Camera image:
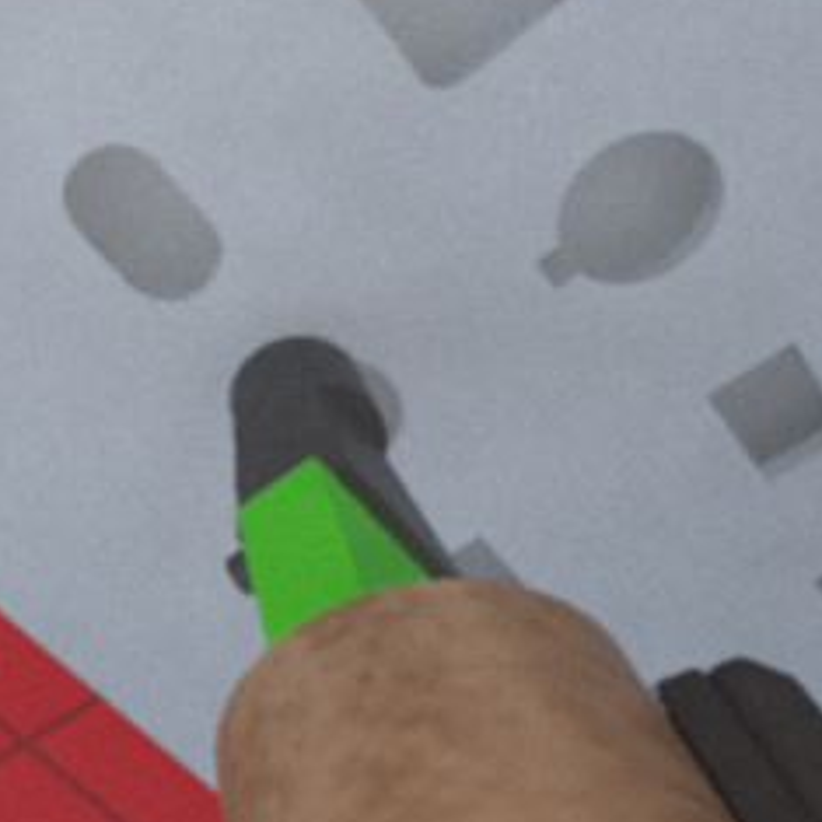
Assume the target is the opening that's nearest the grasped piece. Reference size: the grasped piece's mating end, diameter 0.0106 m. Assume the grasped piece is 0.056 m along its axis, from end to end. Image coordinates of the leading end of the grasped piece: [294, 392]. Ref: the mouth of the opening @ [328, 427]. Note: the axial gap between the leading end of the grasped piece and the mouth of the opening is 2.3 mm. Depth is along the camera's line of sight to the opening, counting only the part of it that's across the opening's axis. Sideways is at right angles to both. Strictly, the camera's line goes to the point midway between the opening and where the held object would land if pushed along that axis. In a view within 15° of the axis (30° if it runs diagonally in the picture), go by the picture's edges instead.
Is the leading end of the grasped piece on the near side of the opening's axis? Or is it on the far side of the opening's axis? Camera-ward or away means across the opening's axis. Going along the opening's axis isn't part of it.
near side
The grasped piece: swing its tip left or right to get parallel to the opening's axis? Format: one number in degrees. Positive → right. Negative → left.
0
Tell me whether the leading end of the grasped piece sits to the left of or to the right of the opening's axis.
left
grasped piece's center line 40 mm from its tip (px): [451, 818]
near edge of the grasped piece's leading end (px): [274, 340]
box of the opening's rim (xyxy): [256, 363, 401, 487]
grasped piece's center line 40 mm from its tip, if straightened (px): [447, 816]
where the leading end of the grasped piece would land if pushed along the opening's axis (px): [289, 377]
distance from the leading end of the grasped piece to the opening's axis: 6.0 mm
